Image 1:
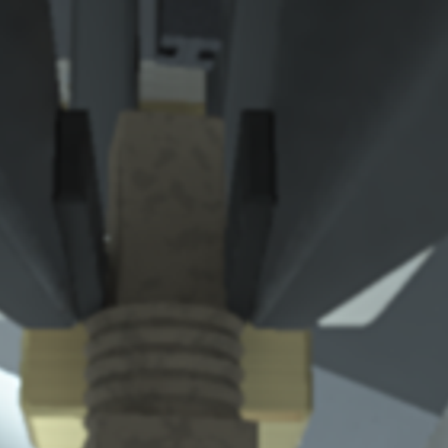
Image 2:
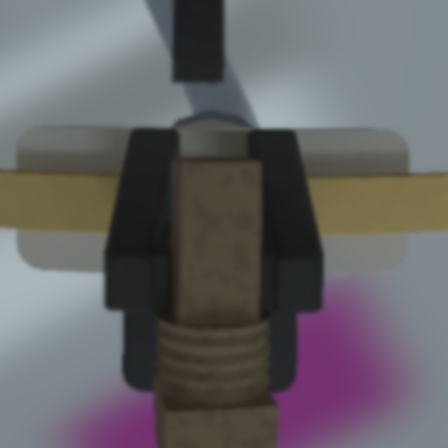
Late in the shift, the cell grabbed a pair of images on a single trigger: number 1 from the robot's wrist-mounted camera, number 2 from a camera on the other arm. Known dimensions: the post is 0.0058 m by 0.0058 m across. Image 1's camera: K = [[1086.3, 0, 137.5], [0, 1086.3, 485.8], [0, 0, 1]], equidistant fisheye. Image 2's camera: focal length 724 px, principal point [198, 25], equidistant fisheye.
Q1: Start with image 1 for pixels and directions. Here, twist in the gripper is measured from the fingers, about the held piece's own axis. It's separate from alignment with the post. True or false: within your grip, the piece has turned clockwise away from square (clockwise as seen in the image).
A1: True
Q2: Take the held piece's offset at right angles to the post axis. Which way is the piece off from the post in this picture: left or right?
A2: left
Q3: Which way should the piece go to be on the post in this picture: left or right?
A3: right
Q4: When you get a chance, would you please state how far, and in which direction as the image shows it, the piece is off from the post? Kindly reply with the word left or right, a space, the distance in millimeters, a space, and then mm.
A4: left 2.3 mm
